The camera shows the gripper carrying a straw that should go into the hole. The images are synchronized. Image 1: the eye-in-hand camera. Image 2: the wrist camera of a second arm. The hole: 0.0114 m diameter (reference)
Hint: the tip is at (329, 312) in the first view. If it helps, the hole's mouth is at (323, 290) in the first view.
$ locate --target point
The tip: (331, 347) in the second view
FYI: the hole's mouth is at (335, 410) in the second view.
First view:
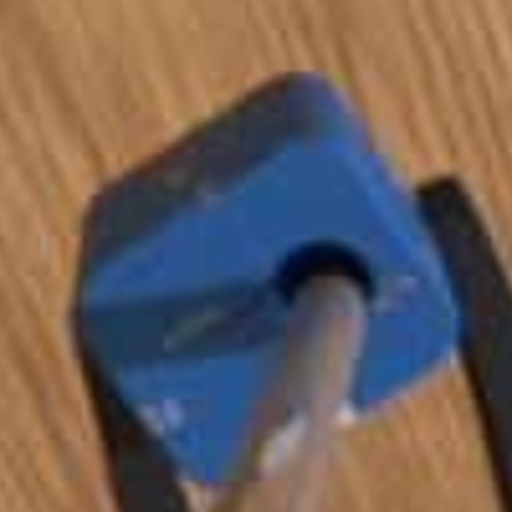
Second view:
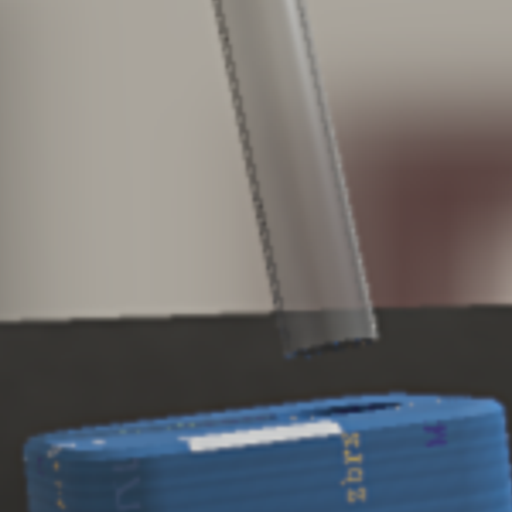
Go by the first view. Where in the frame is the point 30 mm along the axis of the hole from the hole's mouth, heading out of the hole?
(339, 382)
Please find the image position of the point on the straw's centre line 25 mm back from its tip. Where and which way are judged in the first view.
(311, 367)
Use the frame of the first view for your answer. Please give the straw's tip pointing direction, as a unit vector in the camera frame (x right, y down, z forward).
[0.22, -0.16, 0.96]
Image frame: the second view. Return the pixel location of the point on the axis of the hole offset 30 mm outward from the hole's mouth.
(298, 62)
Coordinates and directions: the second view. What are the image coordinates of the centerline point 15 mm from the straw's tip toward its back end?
(295, 177)
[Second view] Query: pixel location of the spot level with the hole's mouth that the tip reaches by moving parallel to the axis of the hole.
(337, 411)
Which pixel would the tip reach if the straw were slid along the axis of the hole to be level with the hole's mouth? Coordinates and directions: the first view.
(326, 297)
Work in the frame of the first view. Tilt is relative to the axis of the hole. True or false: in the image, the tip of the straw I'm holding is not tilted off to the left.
True
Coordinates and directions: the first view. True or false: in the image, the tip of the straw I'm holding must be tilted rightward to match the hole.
False
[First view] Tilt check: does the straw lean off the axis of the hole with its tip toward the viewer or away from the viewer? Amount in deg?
7° away
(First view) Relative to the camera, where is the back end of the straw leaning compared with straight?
Toward the camera
